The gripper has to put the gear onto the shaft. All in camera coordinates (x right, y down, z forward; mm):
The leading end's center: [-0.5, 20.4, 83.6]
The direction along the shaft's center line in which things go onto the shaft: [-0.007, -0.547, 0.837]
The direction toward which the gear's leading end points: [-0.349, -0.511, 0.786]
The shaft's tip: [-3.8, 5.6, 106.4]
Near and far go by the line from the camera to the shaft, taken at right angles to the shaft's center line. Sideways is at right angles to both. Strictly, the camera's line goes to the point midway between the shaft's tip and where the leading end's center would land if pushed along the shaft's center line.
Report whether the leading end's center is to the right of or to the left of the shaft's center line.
Right

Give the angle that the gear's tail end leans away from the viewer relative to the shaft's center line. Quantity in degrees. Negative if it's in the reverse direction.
-1

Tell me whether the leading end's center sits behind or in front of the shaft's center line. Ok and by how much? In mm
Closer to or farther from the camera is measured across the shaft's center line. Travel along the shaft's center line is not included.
In front, 0.1 mm

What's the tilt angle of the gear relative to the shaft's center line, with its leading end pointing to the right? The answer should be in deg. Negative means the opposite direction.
-20
